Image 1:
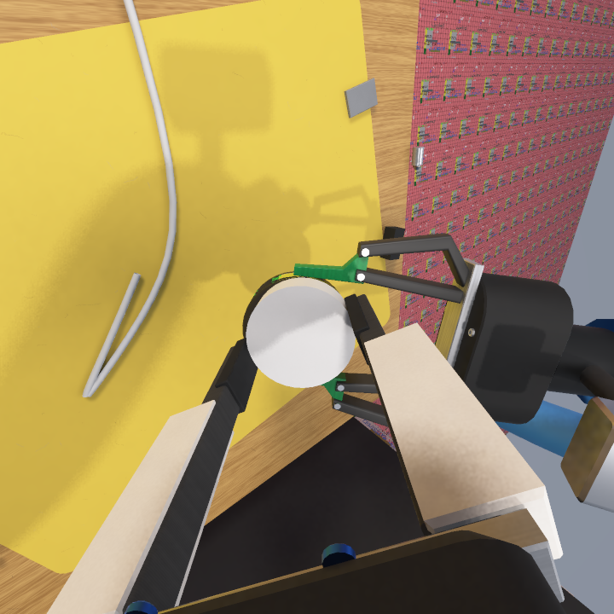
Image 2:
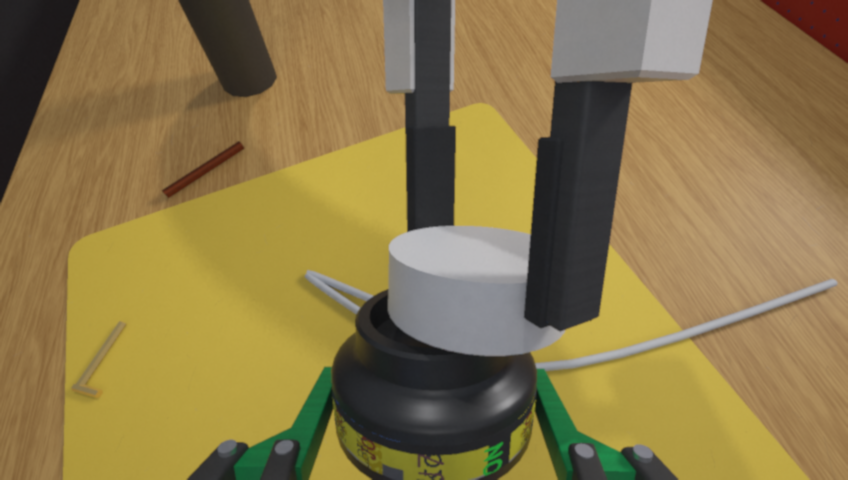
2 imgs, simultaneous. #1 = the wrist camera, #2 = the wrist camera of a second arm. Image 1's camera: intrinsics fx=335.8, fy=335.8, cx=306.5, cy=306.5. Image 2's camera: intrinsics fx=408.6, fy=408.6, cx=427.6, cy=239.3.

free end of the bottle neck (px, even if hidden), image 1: x=294, y=343
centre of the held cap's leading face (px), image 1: x=302, y=325
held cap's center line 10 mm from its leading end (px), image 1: x=301, y=332
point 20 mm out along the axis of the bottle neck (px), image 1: x=292, y=360
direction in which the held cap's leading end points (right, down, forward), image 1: [0.04, -0.29, 0.96]
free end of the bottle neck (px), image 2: x=434, y=312
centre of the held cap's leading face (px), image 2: x=475, y=308
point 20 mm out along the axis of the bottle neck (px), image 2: x=434, y=253
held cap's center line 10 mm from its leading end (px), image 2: x=477, y=278
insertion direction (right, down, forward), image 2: [0.00, 0.95, 0.31]
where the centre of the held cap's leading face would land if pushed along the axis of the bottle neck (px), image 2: x=475, y=316
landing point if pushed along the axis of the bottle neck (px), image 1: x=302, y=323
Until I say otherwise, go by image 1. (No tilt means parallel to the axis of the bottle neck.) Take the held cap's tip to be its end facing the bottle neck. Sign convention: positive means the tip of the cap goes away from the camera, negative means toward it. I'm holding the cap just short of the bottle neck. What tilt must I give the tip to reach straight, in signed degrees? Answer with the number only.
-2.4
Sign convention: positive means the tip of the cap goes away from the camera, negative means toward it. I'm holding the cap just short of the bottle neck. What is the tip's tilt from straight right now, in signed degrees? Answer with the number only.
2.4
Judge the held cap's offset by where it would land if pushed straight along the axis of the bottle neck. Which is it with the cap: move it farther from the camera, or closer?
Move it farther from the camera, 13.0 mm.
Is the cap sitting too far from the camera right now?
No
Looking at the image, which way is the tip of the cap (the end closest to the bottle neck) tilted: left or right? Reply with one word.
right
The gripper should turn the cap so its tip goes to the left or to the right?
So the tip goes to the left.
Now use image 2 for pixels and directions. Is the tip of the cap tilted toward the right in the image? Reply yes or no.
no
